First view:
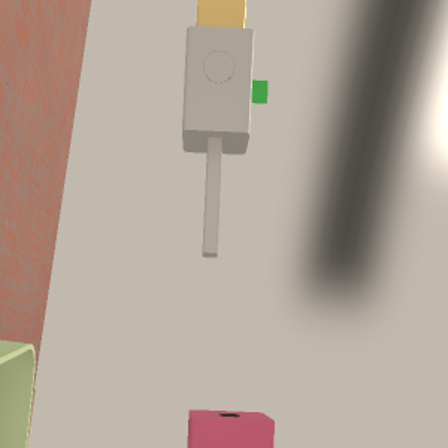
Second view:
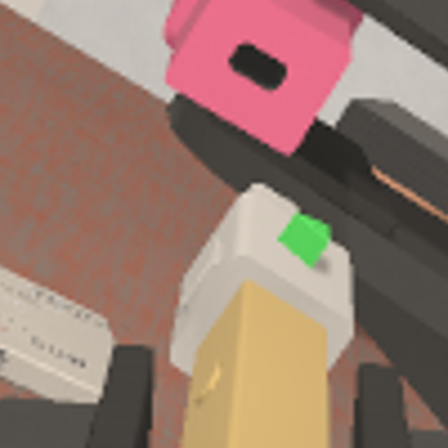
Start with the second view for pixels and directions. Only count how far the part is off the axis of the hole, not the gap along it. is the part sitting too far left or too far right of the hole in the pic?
too far right
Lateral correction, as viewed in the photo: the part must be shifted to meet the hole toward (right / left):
Left
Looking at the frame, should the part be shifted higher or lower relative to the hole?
Higher
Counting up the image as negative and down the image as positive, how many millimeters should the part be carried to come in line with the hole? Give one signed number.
-5.7 mm
